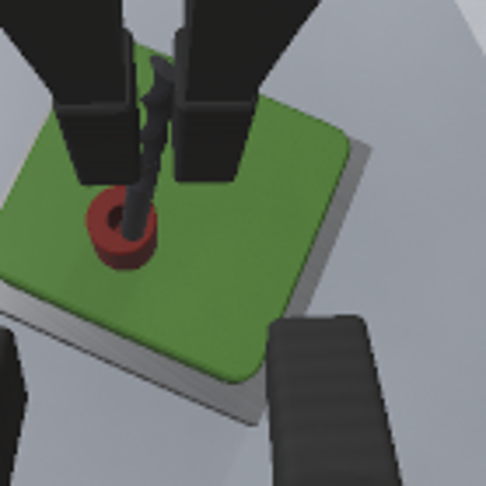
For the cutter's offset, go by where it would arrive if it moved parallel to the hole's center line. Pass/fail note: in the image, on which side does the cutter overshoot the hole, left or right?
Right
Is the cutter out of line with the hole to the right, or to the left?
right
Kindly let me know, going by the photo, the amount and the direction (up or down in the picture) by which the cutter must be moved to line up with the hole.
Up, 5.2 mm
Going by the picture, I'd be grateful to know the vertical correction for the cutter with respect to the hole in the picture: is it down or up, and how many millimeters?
Up, 5.2 mm
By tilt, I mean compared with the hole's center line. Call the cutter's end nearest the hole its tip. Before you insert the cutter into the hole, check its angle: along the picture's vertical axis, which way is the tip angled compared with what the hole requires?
Down
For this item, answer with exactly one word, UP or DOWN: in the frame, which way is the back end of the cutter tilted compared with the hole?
UP
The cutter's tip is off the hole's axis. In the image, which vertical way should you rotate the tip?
Up
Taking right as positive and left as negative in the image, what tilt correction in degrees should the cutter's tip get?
5°
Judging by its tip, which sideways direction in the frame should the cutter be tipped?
Right
